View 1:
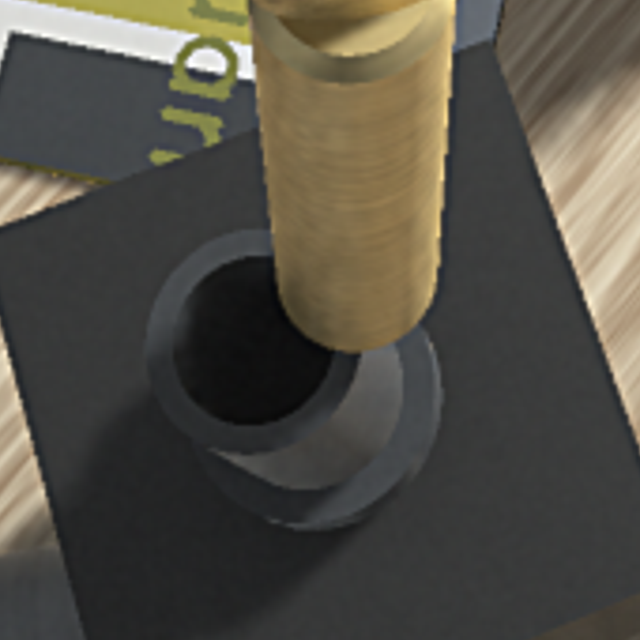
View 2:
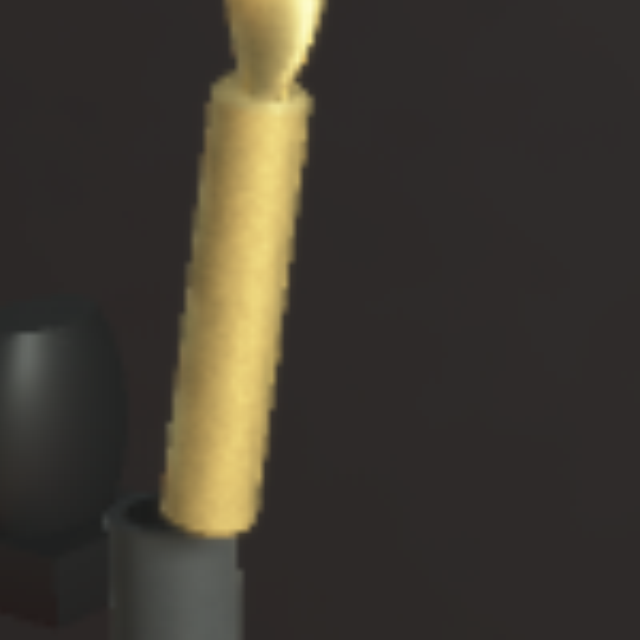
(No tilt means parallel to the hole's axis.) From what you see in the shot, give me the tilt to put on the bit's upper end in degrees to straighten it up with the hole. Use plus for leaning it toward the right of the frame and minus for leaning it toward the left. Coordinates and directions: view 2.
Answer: -8°
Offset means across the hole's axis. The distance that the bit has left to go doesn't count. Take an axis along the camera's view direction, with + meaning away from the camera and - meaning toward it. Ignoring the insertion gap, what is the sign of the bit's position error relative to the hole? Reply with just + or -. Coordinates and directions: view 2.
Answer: -
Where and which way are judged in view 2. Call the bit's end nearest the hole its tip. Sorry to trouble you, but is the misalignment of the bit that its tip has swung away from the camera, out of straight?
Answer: Yes
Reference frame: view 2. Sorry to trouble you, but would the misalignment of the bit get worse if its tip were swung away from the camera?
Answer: Yes
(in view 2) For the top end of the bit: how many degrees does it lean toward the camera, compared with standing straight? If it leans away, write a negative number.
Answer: +5°
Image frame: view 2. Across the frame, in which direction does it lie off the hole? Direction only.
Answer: right
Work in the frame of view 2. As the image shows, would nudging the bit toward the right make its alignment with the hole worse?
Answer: Yes
